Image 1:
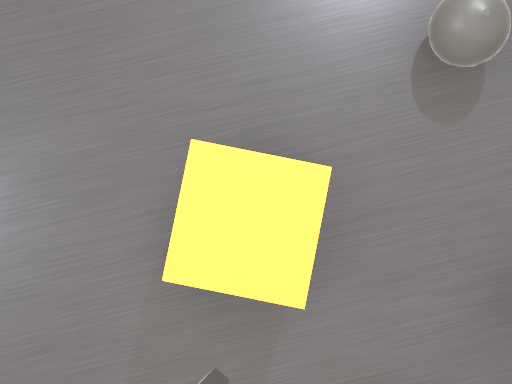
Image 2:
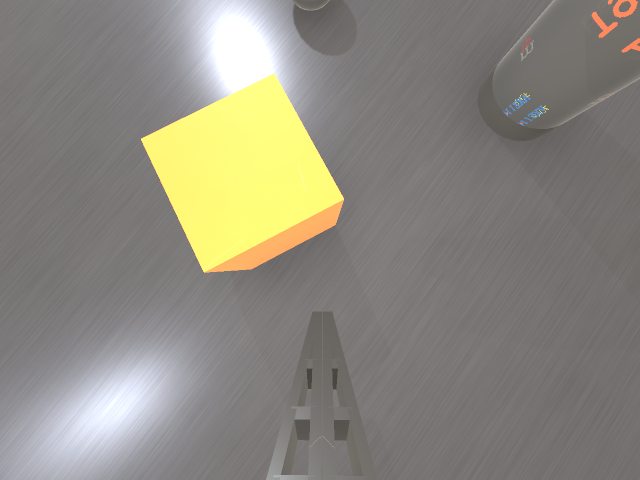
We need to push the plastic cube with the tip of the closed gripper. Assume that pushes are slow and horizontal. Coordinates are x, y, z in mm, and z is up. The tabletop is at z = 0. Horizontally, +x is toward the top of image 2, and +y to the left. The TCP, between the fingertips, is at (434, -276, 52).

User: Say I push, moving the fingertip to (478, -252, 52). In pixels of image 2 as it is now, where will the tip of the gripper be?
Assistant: (272, 222)

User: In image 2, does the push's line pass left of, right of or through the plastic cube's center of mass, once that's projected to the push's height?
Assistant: Through it

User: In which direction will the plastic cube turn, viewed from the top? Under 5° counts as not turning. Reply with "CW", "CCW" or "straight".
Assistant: straight

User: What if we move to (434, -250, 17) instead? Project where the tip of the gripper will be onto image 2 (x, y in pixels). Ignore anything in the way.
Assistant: (277, 306)

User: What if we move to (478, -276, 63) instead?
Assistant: (322, 218)

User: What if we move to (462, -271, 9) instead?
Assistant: (314, 258)
